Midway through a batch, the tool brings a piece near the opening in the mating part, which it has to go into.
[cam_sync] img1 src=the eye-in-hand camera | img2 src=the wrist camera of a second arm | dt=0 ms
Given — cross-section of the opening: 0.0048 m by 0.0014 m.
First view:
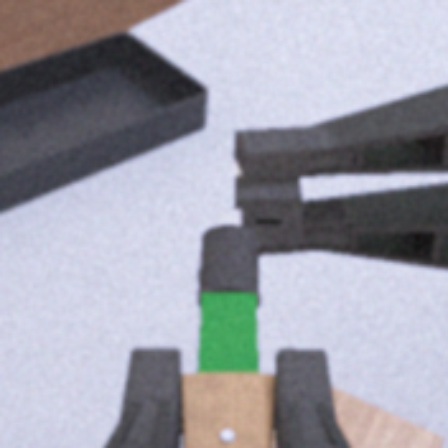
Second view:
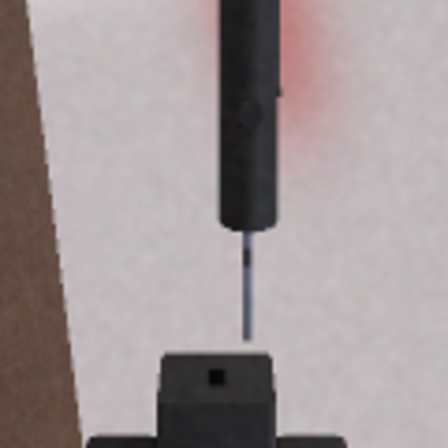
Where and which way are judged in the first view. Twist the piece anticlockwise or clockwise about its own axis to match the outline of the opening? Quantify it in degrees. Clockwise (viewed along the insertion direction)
Can't tell exactly from this view: probably between 24 degrees clockwise and 5 degrees anticlockwise. A closer look or another angle would help.
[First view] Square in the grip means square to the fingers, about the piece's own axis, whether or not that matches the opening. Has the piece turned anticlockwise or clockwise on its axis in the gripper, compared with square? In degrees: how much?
Can't tell exactly from this view: somewhere between 9 degrees clockwise and 20 degrees anticlockwise. I'd look again from closer, or from another side.
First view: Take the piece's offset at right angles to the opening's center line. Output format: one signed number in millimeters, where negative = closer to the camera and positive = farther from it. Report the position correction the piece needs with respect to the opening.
3.2
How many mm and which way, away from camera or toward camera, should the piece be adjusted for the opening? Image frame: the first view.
3.2 mm away from the camera.
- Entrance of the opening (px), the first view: (268, 222)
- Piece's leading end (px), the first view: (229, 212)
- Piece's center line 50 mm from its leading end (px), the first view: (228, 356)
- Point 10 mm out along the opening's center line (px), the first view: (270, 245)
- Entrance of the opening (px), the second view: (216, 377)
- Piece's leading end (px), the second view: (247, 334)
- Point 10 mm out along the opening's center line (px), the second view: (216, 267)
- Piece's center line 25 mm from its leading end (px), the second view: (248, 63)
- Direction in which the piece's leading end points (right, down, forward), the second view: [0.00, 0.97, 0.26]
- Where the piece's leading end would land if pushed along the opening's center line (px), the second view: (247, 349)
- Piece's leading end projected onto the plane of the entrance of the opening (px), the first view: (229, 208)
